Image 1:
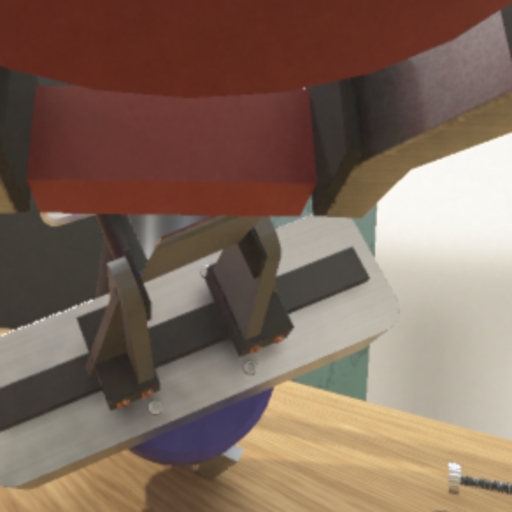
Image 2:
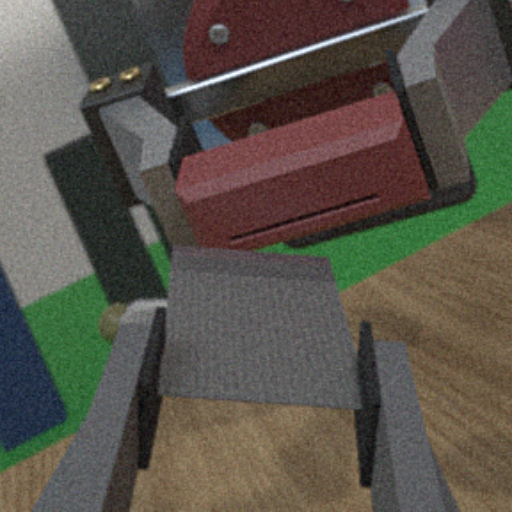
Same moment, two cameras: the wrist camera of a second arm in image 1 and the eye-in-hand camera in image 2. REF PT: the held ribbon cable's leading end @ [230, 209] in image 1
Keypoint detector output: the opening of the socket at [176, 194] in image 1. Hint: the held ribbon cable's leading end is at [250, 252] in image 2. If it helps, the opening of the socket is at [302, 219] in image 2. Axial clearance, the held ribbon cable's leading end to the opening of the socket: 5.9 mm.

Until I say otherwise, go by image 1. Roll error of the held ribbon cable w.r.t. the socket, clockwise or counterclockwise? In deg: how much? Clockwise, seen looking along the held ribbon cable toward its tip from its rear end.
clockwise, 26°
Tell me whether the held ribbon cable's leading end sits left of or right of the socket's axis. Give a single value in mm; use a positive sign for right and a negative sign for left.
10
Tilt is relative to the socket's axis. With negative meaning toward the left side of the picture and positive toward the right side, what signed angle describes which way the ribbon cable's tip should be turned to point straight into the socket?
-8°
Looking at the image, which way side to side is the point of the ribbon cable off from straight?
Right
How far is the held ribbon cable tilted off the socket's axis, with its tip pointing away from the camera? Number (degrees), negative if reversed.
-4
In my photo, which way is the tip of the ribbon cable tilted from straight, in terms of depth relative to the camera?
Toward the camera
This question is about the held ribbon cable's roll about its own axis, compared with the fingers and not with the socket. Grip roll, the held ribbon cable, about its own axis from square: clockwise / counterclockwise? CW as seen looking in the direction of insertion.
clockwise
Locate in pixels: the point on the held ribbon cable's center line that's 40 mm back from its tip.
[192, 258]
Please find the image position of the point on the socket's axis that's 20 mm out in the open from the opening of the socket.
[173, 234]
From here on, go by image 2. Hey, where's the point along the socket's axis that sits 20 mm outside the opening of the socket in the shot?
[303, 280]
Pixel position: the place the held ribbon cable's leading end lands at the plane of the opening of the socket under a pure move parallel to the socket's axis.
[252, 235]
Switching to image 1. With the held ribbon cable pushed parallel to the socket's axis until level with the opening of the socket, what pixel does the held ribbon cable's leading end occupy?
[233, 196]
